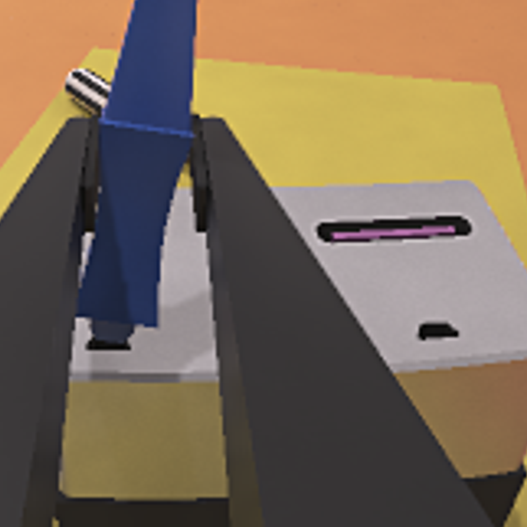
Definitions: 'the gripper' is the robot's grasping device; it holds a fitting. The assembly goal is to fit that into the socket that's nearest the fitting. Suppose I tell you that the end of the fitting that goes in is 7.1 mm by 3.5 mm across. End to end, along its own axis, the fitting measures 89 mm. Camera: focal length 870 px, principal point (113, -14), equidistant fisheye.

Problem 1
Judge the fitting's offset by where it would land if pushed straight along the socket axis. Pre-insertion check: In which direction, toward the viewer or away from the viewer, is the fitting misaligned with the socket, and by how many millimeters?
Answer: Toward the viewer, 8 mm

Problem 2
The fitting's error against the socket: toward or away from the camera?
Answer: Toward

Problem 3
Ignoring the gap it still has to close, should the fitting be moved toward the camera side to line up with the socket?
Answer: No

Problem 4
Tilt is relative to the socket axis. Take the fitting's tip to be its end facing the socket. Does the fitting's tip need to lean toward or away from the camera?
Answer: It needs to lean away from the camera.

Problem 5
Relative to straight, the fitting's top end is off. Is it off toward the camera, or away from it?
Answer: away

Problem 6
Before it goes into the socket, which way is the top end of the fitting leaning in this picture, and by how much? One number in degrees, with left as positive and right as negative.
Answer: -10°

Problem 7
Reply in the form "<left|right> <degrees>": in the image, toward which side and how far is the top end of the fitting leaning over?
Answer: right 10

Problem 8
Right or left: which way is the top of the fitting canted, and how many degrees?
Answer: Right, 10 degrees
